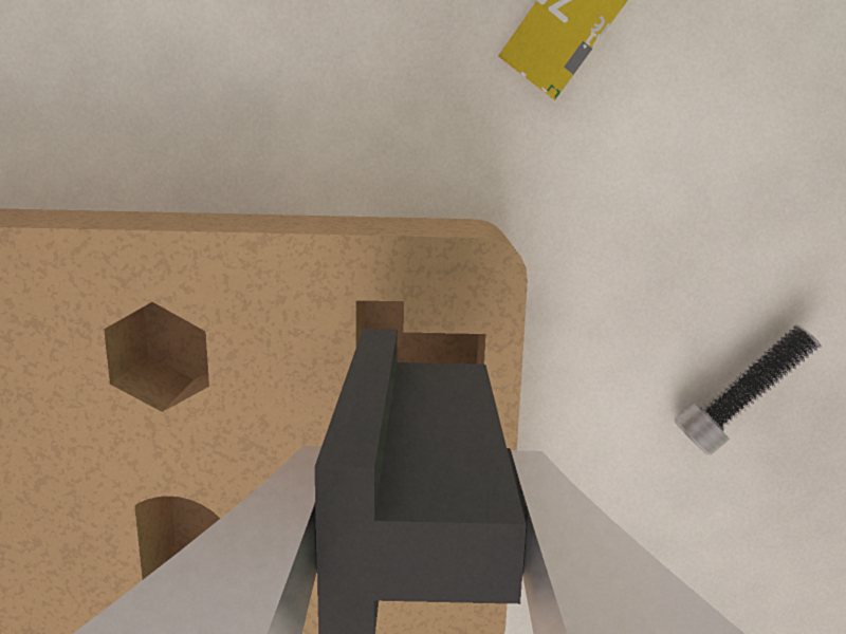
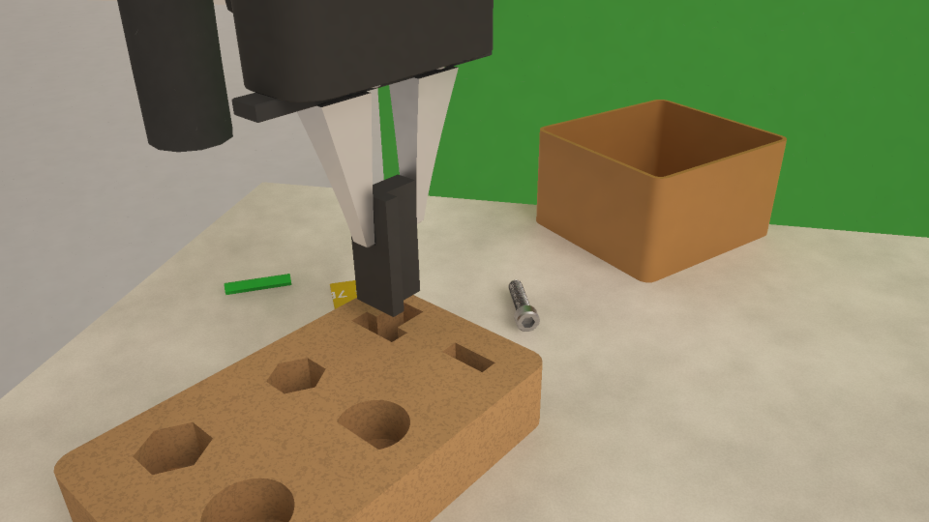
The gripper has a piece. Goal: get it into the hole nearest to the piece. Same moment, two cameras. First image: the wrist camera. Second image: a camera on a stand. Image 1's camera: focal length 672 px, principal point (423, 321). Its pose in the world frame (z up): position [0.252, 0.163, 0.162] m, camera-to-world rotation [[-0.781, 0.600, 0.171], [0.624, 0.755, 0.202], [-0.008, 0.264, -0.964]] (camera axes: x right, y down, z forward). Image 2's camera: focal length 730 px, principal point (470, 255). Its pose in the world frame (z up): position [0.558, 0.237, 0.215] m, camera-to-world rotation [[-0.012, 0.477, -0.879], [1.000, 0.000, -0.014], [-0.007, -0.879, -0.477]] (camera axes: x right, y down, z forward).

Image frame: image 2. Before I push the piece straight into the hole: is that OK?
No. Shift the piece 1.3 mm left. Then slide it straight in.
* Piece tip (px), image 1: (423, 388)
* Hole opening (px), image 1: (420, 364)
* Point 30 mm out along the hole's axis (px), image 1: (417, 424)
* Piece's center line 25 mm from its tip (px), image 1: (422, 447)
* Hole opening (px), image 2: (392, 318)
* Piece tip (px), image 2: (393, 297)
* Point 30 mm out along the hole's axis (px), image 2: (388, 260)
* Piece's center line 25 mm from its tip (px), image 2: (390, 247)
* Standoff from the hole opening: 11.4 mm
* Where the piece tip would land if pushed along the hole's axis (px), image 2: (395, 318)
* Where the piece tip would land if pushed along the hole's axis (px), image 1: (424, 368)
